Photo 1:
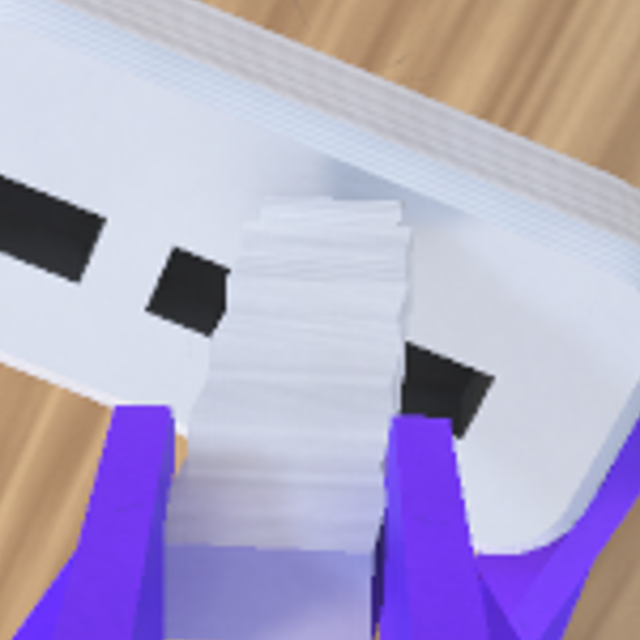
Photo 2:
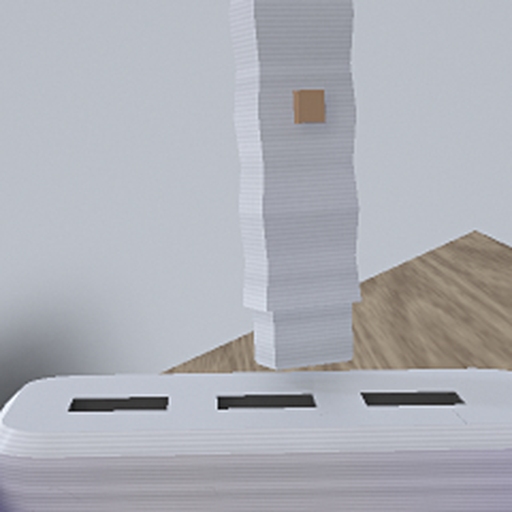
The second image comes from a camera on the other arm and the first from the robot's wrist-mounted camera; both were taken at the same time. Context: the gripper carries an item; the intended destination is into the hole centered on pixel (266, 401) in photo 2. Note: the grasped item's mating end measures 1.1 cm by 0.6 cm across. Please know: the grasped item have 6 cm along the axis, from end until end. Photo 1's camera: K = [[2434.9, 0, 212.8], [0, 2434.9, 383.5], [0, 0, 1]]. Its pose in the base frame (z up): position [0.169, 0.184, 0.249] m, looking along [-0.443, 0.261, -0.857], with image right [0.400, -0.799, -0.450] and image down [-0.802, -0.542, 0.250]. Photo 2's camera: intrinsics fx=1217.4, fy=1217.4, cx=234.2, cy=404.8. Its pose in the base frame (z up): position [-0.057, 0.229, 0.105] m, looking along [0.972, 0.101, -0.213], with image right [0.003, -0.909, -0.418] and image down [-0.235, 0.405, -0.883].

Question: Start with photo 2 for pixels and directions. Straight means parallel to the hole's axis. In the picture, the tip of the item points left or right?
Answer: right
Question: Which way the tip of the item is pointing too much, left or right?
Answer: It points too much to the right.
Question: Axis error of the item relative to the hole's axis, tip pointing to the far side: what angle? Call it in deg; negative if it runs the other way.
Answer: -2
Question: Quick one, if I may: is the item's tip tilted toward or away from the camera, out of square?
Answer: Toward
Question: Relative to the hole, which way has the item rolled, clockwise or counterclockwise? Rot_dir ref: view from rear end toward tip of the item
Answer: Counterclockwise
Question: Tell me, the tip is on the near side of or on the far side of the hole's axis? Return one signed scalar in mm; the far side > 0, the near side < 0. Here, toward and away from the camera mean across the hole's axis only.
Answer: 11
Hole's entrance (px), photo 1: (223, 304)
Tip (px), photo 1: (333, 232)
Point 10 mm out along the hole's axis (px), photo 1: (212, 358)
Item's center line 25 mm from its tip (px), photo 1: (310, 357)
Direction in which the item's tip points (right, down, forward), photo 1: [0.11, -0.41, 0.90]
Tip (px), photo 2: (304, 362)
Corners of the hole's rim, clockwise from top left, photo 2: (218, 396), (311, 394), (315, 407), (218, 408)
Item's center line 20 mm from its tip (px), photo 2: (298, 203)
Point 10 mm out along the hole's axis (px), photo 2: (265, 318)
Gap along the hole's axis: 2 mm
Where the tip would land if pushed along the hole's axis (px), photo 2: (304, 380)
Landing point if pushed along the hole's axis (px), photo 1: (334, 221)
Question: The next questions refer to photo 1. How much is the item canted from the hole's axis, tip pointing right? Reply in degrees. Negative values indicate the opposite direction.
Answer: 1
